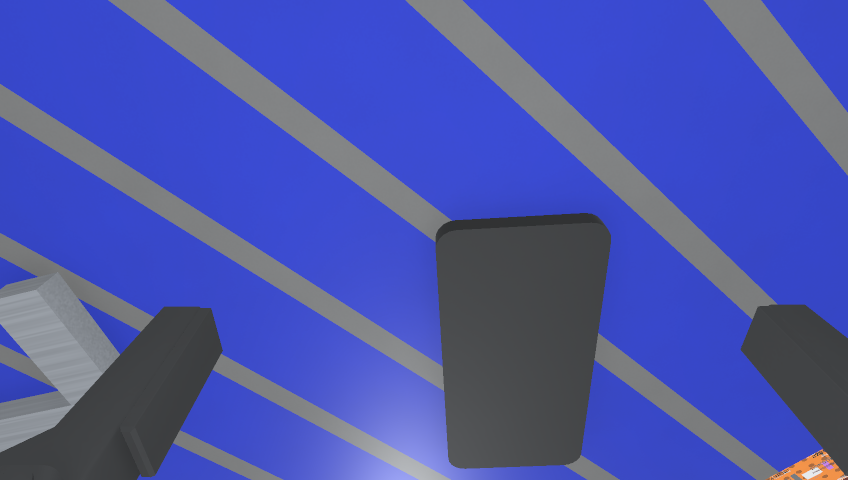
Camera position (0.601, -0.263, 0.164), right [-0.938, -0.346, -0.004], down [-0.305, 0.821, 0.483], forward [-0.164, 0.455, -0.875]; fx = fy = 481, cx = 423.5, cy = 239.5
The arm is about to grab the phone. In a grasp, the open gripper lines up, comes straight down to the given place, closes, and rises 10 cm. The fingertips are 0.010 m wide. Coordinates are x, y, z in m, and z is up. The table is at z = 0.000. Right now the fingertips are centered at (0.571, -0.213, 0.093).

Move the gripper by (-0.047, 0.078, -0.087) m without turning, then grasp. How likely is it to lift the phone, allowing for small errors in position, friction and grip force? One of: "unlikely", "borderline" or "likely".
borderline
